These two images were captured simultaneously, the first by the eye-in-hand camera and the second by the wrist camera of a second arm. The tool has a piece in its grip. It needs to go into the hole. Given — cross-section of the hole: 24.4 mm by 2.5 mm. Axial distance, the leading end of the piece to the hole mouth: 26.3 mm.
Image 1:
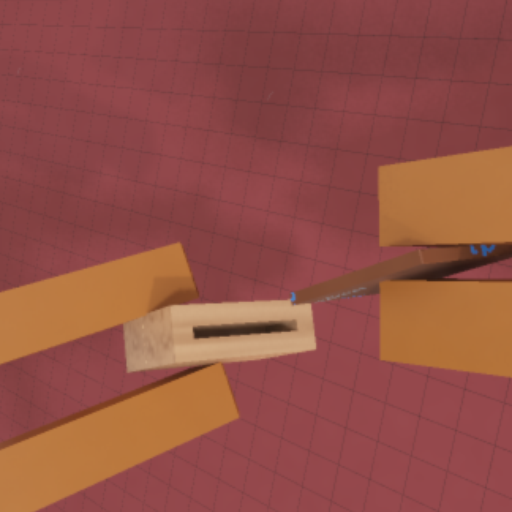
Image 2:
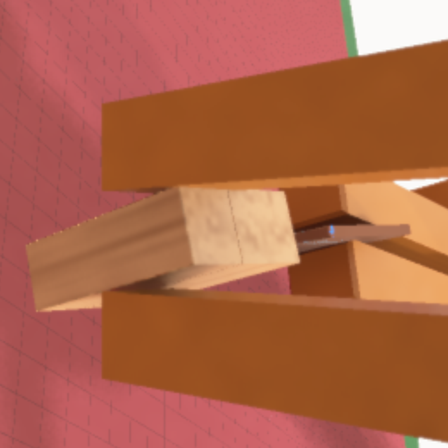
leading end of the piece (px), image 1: [343, 292]
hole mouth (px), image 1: [247, 328]
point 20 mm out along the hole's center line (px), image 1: [303, 315]
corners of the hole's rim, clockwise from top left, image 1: [192, 326], [296, 319], [297, 330], [193, 339]
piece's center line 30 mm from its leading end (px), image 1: [468, 253]
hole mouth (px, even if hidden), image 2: [206, 253]
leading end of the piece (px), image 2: [270, 243]
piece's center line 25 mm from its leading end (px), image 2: [338, 240]
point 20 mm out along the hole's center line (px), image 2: [277, 252]
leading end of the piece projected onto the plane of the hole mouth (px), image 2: [179, 243]
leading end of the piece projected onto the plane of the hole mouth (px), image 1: [266, 313]
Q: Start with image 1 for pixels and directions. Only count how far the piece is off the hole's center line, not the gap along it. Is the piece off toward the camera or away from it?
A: away
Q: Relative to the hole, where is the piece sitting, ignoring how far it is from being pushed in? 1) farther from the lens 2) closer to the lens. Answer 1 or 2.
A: 1
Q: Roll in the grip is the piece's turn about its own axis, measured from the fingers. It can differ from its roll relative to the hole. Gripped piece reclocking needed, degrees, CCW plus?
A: -4°
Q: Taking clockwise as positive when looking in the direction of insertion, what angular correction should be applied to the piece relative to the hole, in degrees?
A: 4°
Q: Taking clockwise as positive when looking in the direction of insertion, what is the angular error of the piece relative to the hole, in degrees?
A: -4°
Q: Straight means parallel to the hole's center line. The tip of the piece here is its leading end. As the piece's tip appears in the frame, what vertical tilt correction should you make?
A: Tip tilted up
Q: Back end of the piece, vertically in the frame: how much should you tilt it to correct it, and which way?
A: 2°, down
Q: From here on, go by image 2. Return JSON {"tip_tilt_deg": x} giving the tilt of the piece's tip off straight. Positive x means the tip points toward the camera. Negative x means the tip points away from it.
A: {"tip_tilt_deg": 2}
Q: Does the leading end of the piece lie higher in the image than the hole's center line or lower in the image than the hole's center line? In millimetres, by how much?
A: higher, 2 mm
